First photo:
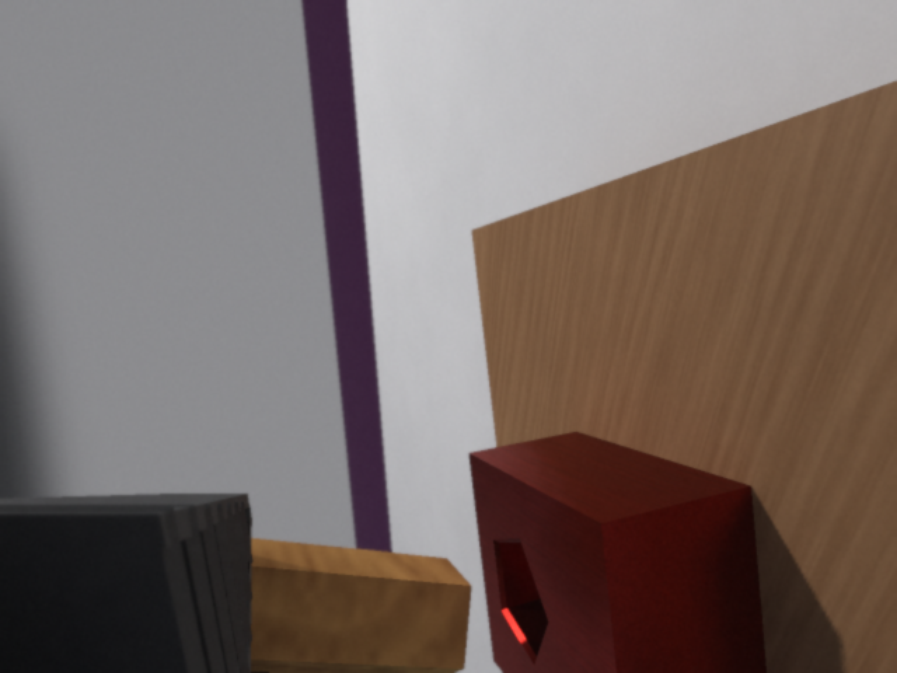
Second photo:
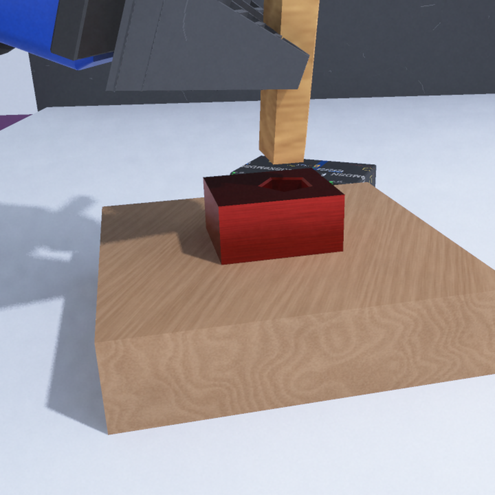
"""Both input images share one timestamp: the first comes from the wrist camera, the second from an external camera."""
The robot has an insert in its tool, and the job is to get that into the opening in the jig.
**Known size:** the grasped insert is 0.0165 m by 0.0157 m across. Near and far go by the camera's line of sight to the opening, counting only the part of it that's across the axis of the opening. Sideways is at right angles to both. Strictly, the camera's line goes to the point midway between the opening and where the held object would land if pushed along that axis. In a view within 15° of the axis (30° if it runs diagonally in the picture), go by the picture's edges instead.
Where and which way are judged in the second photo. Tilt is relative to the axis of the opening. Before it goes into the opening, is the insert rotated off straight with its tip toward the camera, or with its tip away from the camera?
It's rotated with its tip away from the camera.
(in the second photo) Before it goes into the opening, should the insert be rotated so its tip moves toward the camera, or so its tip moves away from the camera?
It should be rotated so its tip moves toward the camera.
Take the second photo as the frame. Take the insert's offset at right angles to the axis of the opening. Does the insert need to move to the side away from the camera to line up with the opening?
No
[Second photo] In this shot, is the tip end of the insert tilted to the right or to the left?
It's tilted to the left.
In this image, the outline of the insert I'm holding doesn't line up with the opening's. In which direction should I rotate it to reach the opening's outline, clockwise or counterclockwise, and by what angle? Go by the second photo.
Counterclockwise, 20°.
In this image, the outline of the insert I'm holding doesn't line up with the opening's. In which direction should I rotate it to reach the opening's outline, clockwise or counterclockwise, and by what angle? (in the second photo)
Counterclockwise, 20°.
